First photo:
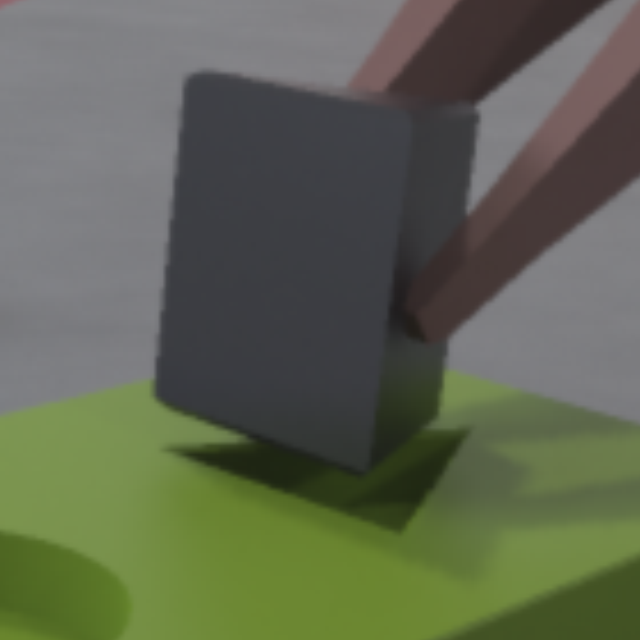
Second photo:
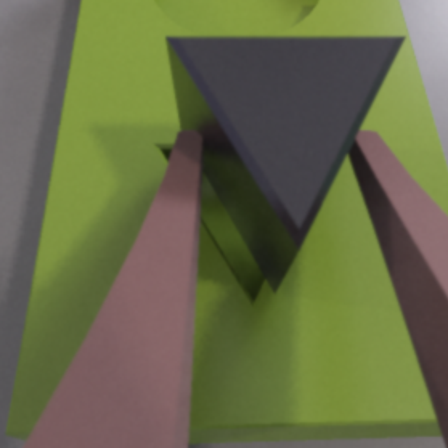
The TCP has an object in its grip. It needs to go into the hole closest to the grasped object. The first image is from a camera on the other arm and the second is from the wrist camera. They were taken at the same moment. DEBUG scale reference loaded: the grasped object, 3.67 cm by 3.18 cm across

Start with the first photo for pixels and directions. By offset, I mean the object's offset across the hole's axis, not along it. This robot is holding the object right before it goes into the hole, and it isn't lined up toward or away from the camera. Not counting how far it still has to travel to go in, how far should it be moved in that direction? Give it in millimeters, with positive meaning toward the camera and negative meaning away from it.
+3 mm
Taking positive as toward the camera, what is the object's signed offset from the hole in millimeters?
-3 mm
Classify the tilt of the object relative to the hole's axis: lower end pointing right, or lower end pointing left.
left
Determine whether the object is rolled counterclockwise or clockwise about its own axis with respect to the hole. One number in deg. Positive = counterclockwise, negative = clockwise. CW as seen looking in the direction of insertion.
-1.4
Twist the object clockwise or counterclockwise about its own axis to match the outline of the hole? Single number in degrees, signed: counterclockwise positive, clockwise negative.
1.4
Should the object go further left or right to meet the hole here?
right
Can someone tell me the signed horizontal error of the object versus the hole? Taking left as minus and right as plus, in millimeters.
-3 mm
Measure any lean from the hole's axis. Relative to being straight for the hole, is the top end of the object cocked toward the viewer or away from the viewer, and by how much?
Away from the viewer, 5.4°
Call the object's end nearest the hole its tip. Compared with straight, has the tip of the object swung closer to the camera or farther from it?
closer
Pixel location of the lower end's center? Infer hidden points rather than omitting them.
(319, 437)
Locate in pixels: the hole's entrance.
(344, 467)
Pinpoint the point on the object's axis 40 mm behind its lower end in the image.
(360, 100)
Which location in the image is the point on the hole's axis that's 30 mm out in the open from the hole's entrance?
(350, 218)
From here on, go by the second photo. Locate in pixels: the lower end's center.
(269, 184)
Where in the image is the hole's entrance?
(248, 191)
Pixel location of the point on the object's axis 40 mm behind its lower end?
(290, 96)
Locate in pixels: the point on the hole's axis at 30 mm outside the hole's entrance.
(255, 112)
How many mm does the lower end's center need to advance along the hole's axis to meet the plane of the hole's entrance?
3 mm
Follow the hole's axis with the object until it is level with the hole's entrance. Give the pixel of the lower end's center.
(268, 190)
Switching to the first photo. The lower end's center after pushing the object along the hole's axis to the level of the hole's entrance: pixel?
(318, 458)
